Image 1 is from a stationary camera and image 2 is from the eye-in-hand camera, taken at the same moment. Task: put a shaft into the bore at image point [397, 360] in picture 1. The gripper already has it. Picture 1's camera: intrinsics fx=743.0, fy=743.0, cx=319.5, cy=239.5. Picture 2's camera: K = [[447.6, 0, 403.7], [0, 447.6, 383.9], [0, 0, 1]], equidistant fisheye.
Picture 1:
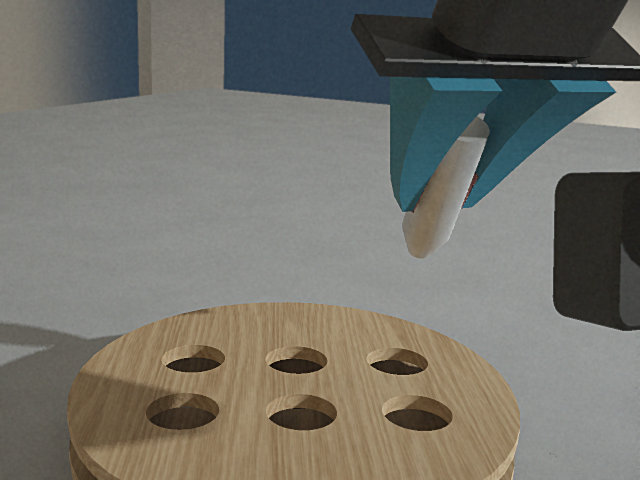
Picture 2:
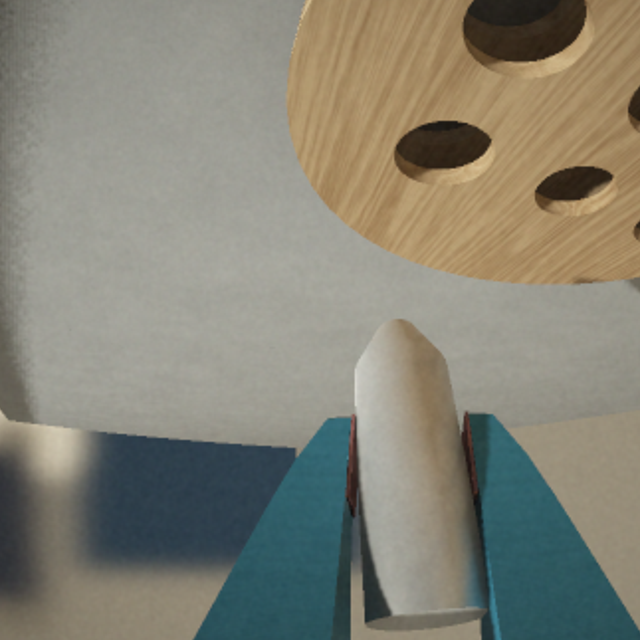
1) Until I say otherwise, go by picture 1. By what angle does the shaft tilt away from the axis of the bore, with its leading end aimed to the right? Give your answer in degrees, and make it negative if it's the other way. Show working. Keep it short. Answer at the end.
Leading end at [418, 250]
50 mm back along its center line: [453, 150]
If it were straight, that would be at [430, 125]
The difference has a component of 24.1 px to the right
At about 2.74 px/mm, that's 24.1 / 2.74 = 8.8 mm
Its tail end leans asin(8.8 / 50) = 10° that way, so its leading end points to the left
Final answer: -10
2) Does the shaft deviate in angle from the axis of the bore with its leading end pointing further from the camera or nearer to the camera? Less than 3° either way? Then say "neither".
Further
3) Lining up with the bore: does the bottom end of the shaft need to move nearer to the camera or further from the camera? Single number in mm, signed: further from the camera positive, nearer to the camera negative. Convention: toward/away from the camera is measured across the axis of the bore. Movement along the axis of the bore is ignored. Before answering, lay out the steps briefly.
Picture 1: leading end at [418, 250], bore at [397, 360]
Picture 2: leading end at [396, 334], bore at [444, 155]
Let g be the gap along the axis, d the offset away from picture 1's camera, and s the offset to the right in picture 1
s ≈ 4.5 mm
In picture 1 it looks 44.5 mm out along the axis: 0.9 g + 0.43 d = 44.5
In picture 2 it looks -13.9 mm across the axis (right is positive): -0.63 d - 0.78 s = -13.9
Solving: g = 41.6 mm, d = 16.5 mm
Final answer: -16.5
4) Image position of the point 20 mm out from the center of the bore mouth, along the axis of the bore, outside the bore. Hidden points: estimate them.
[401, 314]
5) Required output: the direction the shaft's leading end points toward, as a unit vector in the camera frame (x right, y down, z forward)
[-0.16, 0.72, 0.68]
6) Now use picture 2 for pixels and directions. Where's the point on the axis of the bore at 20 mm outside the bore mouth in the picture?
[451, 223]
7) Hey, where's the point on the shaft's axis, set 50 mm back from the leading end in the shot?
[421, 555]
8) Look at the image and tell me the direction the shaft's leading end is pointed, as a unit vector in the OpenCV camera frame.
[-0.09, -0.77, 0.63]
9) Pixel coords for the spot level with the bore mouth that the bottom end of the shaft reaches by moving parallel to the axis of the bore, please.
[393, 185]
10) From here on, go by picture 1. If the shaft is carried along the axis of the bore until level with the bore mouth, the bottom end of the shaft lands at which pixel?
[410, 345]
